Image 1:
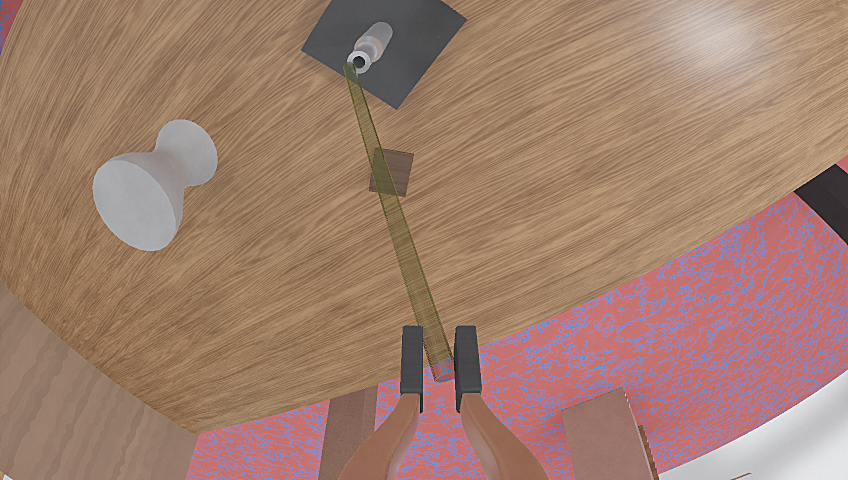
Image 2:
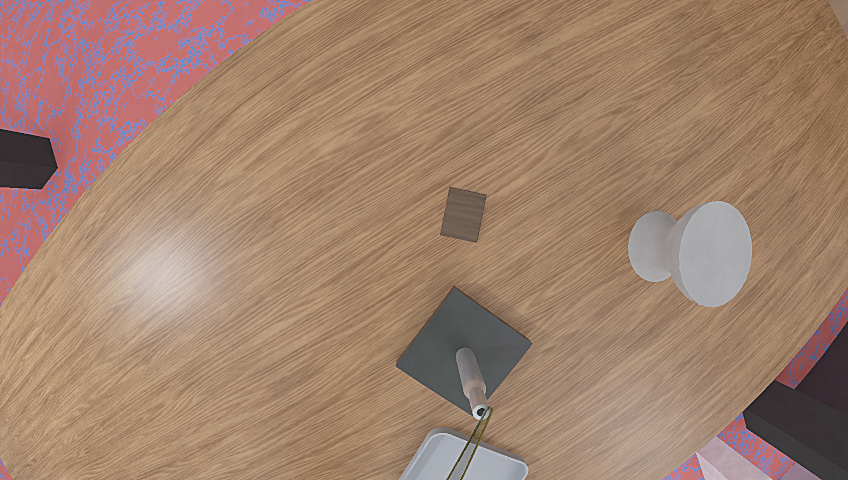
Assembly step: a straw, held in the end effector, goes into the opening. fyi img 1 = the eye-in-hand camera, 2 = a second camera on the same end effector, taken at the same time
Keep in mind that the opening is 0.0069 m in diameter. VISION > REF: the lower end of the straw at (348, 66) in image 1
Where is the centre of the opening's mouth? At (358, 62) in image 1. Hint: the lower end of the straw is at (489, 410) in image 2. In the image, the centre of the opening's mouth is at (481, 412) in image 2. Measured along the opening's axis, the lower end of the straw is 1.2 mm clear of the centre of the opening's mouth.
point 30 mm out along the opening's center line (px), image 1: (349, 75)
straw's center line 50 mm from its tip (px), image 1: (363, 113)
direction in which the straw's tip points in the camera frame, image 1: [-0.27, -0.74, 0.62]
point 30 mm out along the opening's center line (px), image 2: (487, 433)
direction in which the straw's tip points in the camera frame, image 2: [0.27, 0.17, 0.95]
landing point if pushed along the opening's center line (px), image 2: (489, 409)
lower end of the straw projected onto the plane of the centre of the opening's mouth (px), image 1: (349, 66)

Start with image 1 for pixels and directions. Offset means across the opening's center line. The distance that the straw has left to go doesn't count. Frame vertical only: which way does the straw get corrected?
Toward the top

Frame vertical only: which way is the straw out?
Toward the bottom

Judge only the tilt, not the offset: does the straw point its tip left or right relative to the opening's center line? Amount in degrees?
left, 16°

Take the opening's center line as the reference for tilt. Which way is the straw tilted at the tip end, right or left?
Left

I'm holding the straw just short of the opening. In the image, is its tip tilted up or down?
Up

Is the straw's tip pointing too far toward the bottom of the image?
No
